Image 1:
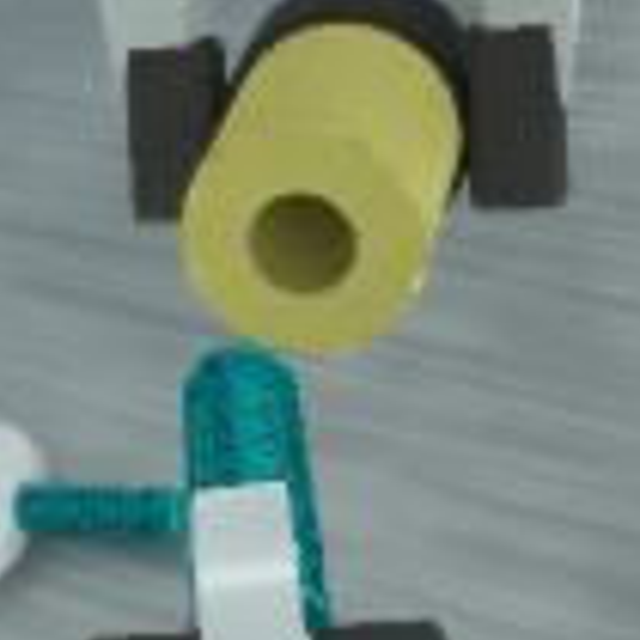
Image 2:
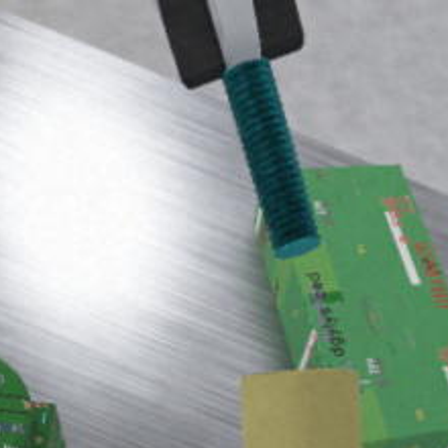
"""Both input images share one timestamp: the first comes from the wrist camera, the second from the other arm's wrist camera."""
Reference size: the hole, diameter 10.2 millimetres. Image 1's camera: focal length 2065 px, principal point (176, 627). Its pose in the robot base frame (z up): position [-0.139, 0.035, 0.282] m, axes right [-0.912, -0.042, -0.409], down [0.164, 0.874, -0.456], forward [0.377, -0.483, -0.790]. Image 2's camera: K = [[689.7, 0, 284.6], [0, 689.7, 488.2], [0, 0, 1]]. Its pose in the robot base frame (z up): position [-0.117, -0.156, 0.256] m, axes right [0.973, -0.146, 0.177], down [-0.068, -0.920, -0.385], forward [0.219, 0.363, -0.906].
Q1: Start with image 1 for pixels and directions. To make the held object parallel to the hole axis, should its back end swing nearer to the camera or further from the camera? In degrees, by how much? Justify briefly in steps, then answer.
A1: Leading end at (240, 393)
30 mm back along its center line: (258, 595)
If it were straight, that would be at (158, 598)
The difference has a component of 32.8 px nearer to the camera
At about 11.12 px/mm, that's 32.8 / 11.12 = 2.9 mm
Its back end leans asin(2.9 / 30) = 6° that way, so its leading end points further from the camera
Answer: 6° further
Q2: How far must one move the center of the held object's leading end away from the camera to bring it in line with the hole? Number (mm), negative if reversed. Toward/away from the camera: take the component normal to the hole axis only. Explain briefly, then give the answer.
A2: Image 1: leading end at (240, 393), hole at (302, 244)
Image 2: leading end at (298, 250), hole at (299, 375)
Let g be the gap along the axis, d the offset away from image 1's camera, and s the offset to the right in image 1
s ≈ -0.2 mm
In image 1 it looks 13.2 mm out along the axis: 0.46 g + 0.89 d = 13.2
In image 2 it looks 23.9 mm out along the axis: 1.0 g - 0.08 d - 0.03 s = 23.9
Solving: g = 24.1 mm, d = 2.4 mm
Answer: -2.4
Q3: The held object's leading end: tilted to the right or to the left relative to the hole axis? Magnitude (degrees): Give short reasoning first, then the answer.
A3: Leading end at (240, 393)
30 mm back along its center line: (258, 595)
If it were straight, that would be at (158, 598)
The difference has a component of 91.3 px to the right
At about 13.96 px/mm, that's 91.3 / 13.96 = 6.5 mm
Its back end leans asin(6.5 / 30) = 13° that way, so its leading end points to the left
Answer: 13° left
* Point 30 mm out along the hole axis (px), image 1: (237, 407)
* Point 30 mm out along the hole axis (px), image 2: (291, 216)
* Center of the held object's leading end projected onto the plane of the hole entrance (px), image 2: (304, 375)
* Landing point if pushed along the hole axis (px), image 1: (291, 265)
